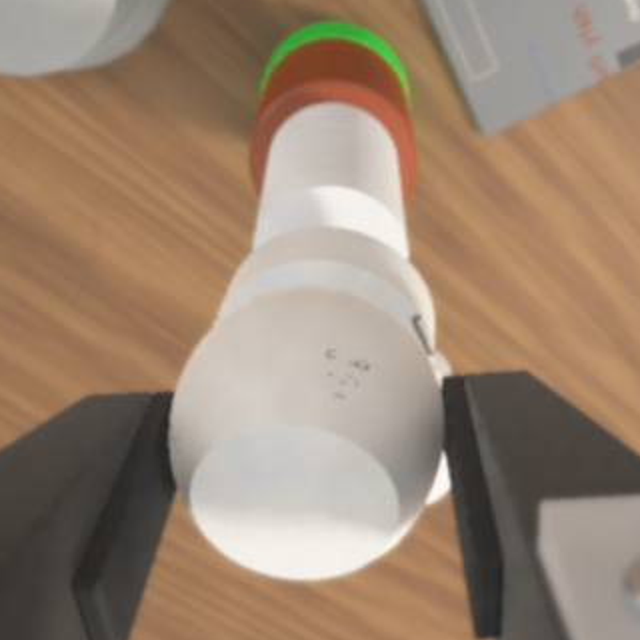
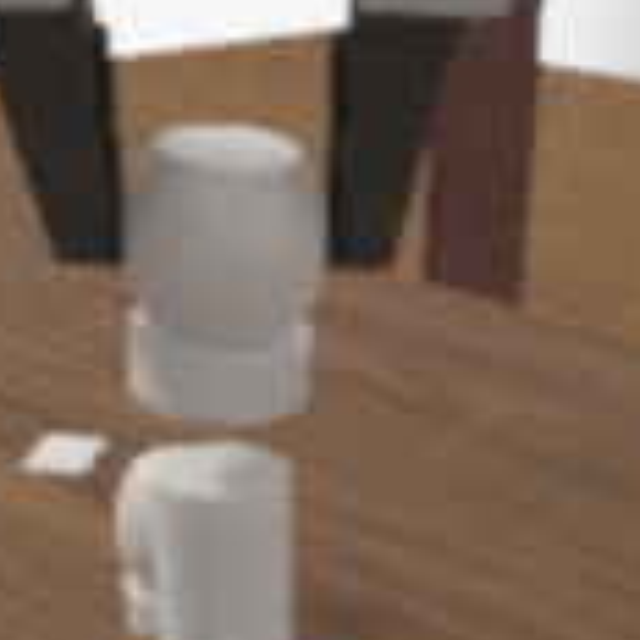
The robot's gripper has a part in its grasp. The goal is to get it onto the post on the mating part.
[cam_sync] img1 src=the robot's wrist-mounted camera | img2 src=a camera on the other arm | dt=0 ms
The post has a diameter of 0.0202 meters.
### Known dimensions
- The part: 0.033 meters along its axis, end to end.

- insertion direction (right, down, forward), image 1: [-0.04, -0.64, 0.77]
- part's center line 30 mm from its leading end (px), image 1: (298, 487)
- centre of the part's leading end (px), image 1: (330, 321)
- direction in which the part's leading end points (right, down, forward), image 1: [0.04, -0.58, 0.81]
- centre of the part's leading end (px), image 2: (218, 387)
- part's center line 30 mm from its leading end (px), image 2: (229, 168)
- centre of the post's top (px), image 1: (330, 258)
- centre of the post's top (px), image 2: (220, 470)
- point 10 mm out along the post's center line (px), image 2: (218, 403)
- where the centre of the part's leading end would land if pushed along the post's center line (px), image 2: (220, 465)

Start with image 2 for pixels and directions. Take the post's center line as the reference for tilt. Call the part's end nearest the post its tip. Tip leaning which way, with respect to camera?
Away from the camera.

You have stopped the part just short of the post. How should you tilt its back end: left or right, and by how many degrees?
Left, 4°

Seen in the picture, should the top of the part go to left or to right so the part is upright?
left
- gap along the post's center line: 12 mm
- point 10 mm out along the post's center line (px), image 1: (329, 300)
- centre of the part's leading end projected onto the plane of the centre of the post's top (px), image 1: (331, 272)
